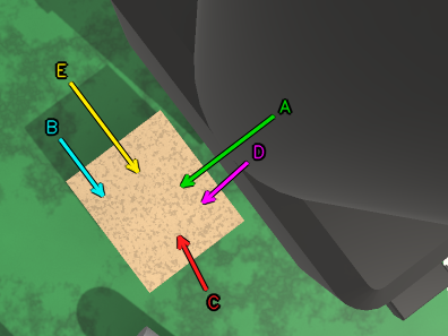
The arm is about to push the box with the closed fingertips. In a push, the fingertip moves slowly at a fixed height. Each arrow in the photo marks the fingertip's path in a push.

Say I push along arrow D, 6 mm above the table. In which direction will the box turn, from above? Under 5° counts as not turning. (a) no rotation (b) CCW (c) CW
c
